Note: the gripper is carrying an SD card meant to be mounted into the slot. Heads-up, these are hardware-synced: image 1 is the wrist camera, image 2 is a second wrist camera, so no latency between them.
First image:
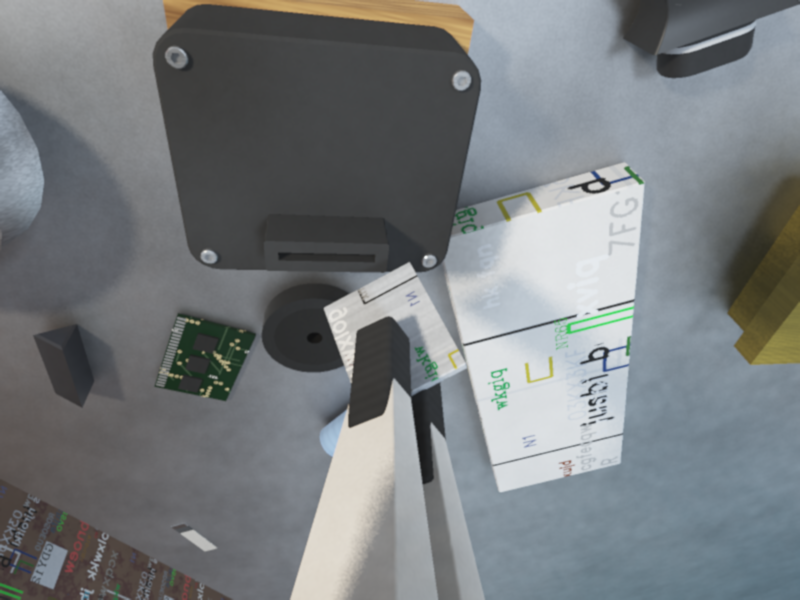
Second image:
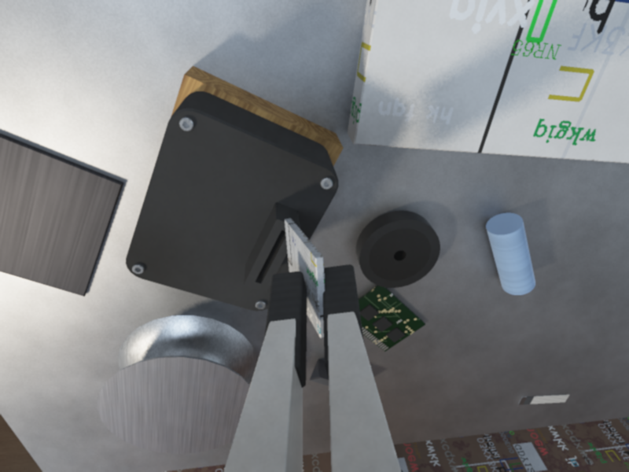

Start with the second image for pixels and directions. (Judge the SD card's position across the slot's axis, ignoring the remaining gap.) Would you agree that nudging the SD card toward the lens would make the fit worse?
Yes
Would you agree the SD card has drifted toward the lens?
Yes
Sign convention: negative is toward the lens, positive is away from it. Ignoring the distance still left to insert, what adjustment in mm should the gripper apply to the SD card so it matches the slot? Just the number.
8
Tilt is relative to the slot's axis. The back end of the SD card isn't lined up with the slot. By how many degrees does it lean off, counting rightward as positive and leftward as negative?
+12°
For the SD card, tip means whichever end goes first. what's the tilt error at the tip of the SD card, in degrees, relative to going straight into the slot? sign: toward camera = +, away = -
-11°
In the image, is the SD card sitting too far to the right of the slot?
Yes
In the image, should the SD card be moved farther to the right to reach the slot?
No
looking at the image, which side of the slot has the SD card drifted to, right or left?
right
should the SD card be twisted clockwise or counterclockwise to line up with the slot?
clockwise
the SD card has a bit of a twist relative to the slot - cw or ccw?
ccw
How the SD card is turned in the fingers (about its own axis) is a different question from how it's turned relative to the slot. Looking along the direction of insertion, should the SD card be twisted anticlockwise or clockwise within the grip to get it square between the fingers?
anticlockwise
